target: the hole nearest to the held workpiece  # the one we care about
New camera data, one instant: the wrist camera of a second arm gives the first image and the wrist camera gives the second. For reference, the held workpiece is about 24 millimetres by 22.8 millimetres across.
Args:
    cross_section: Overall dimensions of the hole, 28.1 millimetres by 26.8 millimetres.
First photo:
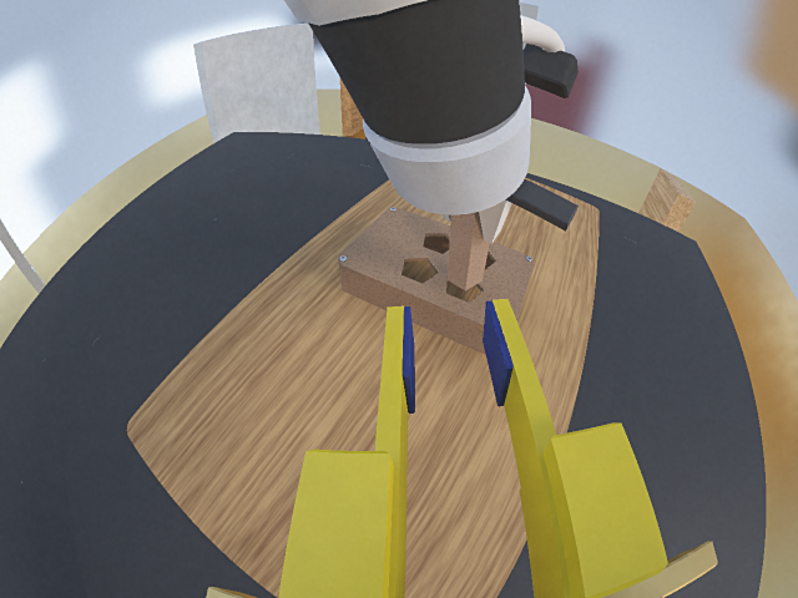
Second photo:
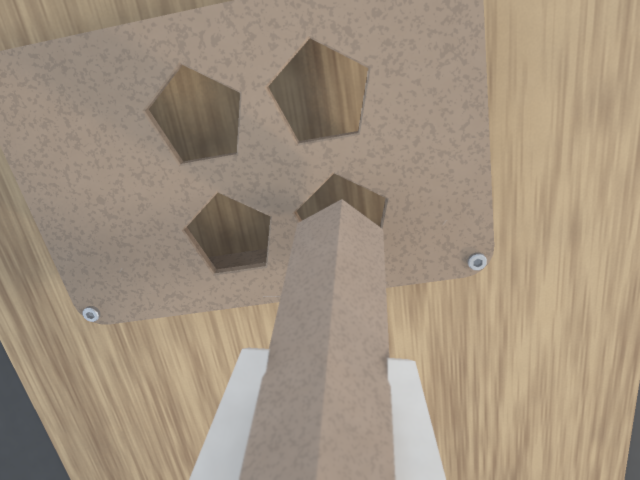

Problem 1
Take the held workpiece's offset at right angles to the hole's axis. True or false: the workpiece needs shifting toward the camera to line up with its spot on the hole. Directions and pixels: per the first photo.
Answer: False

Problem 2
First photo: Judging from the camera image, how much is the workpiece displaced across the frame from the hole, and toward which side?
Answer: 1.0 mm toward the left

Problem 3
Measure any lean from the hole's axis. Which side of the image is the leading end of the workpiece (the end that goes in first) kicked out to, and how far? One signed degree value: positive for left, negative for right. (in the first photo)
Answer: -4.6°

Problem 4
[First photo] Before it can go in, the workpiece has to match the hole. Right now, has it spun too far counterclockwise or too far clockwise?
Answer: clockwise

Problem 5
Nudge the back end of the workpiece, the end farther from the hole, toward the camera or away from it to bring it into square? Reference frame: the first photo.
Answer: Away from it

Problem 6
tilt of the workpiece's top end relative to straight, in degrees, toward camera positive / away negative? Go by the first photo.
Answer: +8.1°

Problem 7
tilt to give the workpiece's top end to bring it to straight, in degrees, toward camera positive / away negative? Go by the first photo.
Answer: -8.1°
